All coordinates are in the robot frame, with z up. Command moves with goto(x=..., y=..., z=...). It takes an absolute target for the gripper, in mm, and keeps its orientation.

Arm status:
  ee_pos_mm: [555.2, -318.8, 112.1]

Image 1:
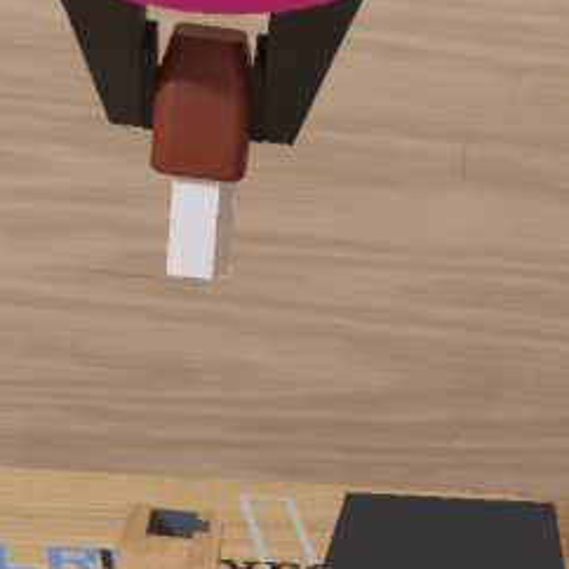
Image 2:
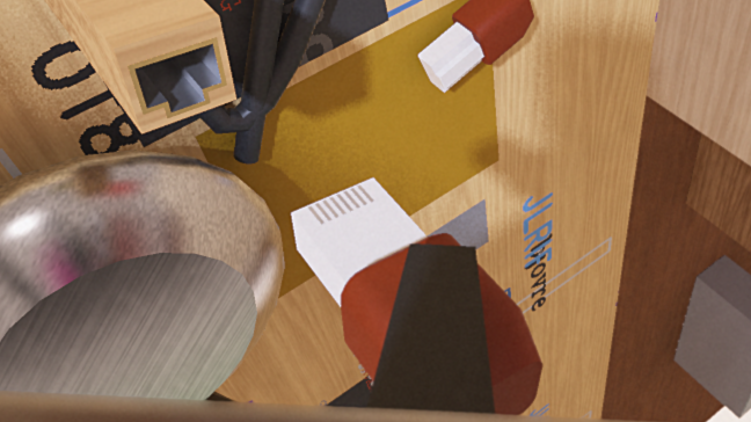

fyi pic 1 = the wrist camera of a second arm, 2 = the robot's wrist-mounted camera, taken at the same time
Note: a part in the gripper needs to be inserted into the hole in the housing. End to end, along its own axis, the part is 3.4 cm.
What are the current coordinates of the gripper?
[555.2, -318.8, 112.1]
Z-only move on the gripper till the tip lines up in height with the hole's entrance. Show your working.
Now at [555.2, -318.8, 112.1]
Move by [0.0, 0.0, -39.0]
x: 555.2 + 0.0 = 555.2
y: -318.8 + 0.0 = -318.8
z: 112.1 - 39.0 = 73.1
Answer: goto(x=555.2, y=-318.8, z=73.1)
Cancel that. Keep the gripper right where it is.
goto(x=555.2, y=-318.8, z=112.1)
